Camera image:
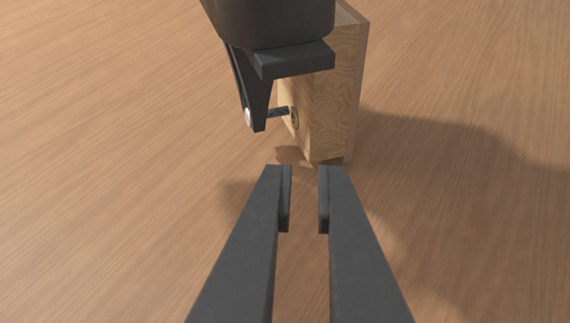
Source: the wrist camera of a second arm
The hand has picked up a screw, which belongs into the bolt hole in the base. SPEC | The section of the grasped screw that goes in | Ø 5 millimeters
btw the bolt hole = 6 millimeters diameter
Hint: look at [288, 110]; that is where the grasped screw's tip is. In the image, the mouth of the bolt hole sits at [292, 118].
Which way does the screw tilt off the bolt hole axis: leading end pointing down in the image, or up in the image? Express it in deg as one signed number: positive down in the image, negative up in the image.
0

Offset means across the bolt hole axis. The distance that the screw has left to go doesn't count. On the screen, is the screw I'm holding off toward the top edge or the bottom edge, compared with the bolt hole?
top

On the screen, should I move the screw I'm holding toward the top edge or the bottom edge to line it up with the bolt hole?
bottom
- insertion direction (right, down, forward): [0.95, -0.20, 0.26]
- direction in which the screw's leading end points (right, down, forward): [0.94, -0.21, 0.26]
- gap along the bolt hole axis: 2 mm
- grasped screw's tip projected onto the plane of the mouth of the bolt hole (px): [293, 109]
